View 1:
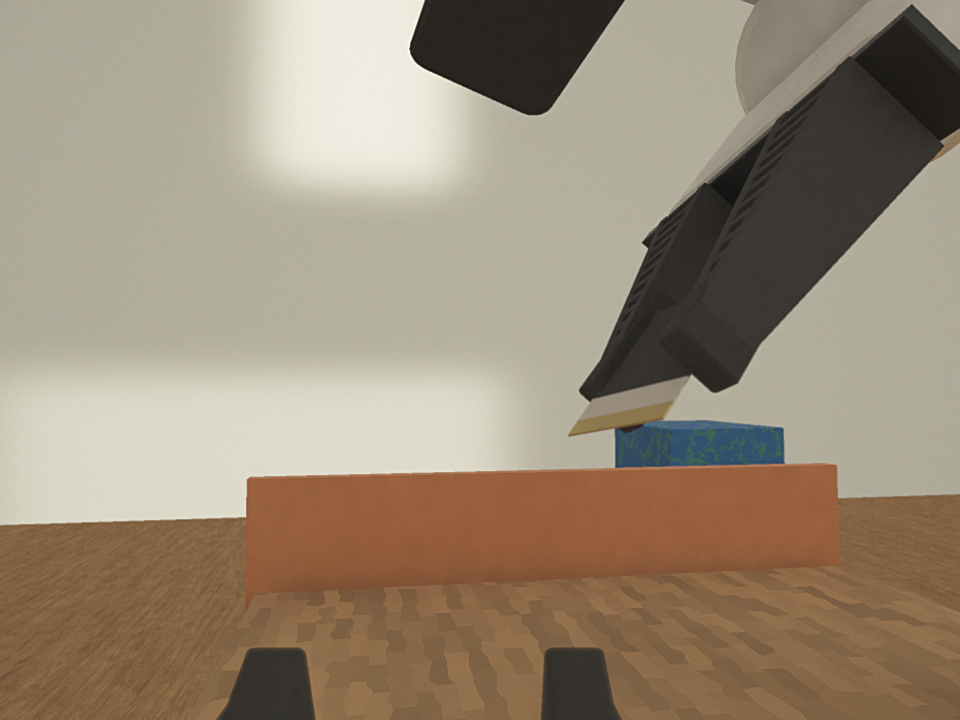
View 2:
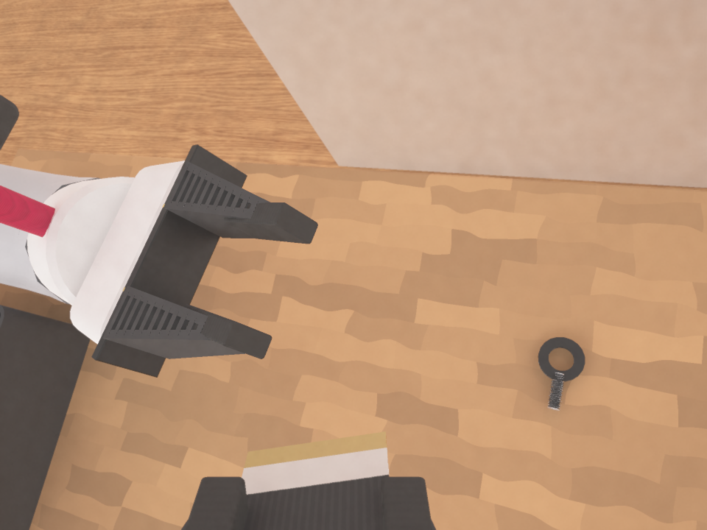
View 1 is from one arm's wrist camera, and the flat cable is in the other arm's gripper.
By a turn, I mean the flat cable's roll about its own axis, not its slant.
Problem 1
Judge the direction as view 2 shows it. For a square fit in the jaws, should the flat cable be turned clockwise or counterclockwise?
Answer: clockwise

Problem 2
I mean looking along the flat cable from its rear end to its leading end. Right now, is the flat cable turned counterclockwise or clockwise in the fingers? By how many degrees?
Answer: counterclockwise, 11°

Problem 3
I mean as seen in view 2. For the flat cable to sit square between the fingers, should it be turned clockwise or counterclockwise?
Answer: clockwise

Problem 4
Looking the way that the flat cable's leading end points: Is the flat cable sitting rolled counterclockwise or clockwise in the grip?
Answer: counterclockwise
